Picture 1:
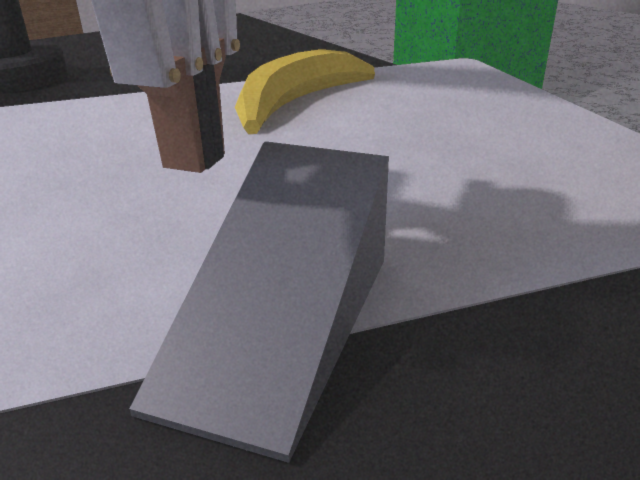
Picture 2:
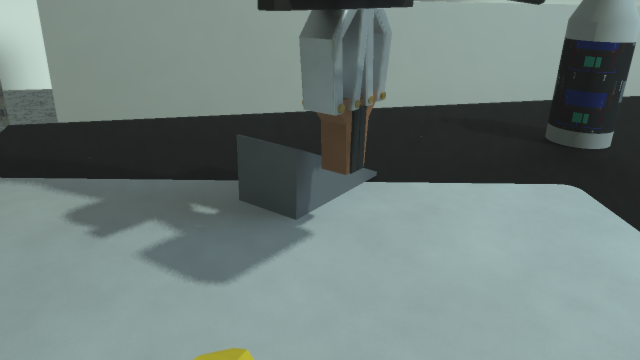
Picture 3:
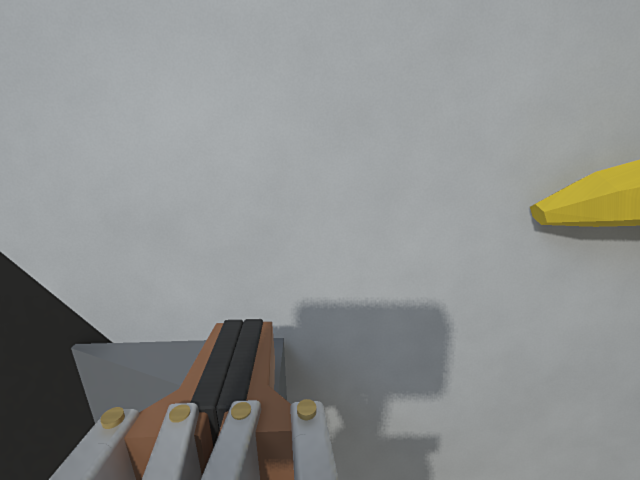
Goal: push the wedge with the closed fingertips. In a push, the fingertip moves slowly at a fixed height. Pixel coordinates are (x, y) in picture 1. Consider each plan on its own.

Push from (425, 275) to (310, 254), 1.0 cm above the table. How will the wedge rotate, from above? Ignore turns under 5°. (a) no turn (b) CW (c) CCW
c

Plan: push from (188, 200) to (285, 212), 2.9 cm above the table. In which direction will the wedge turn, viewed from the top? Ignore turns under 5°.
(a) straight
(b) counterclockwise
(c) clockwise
c

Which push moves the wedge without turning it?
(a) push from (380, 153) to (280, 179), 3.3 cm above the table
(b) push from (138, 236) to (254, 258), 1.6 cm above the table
(b)

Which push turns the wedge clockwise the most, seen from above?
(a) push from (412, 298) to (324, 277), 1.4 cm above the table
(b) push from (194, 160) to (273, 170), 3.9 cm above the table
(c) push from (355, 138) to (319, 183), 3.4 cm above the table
(b)

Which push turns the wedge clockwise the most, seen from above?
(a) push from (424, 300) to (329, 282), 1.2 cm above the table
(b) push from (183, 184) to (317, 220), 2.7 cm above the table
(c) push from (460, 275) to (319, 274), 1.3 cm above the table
(b)
